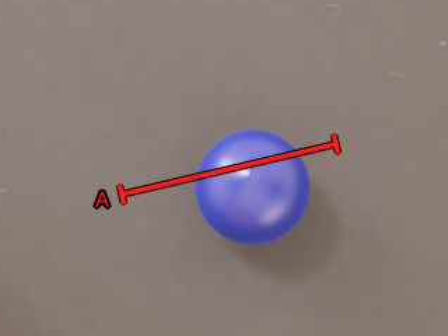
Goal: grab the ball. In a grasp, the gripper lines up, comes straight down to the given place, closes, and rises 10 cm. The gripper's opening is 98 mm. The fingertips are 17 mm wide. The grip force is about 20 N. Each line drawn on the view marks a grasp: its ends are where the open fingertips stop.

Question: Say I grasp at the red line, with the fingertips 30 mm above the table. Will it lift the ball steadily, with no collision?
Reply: Yes.
